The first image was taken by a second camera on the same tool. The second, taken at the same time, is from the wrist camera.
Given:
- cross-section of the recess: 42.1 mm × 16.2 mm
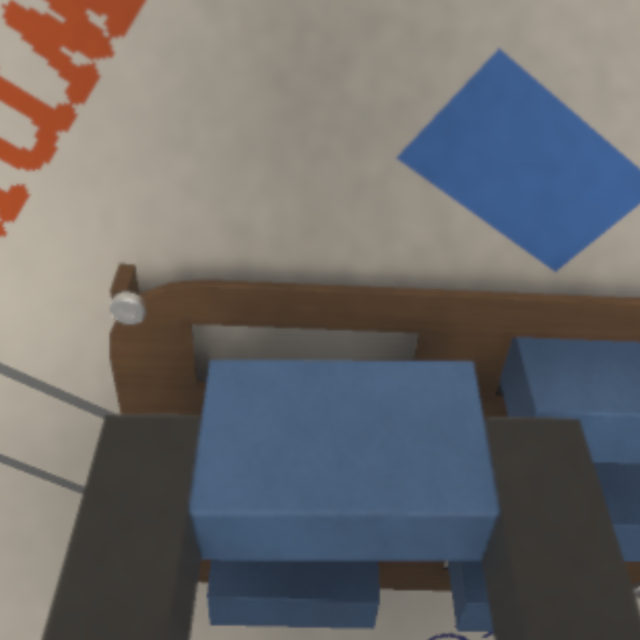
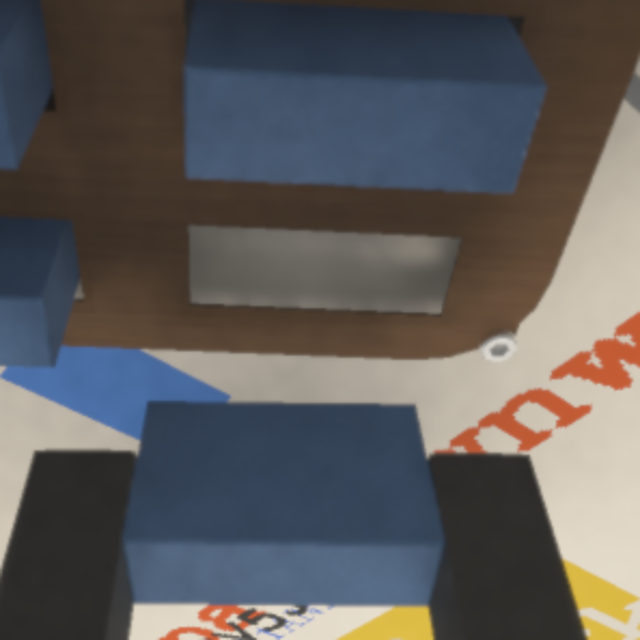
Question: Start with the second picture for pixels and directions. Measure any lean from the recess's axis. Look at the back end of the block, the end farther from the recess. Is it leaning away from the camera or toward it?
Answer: Toward it

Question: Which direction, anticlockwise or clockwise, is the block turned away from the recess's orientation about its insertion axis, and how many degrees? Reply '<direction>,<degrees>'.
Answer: anticlockwise,2

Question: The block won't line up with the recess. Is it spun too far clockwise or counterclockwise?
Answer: It's spun 2° too far counterclockwise.

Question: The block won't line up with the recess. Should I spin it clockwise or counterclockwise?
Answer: Spin it 2° clockwise.

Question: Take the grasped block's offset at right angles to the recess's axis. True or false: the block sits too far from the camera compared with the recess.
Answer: True

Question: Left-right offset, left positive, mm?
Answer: 7.5 mm
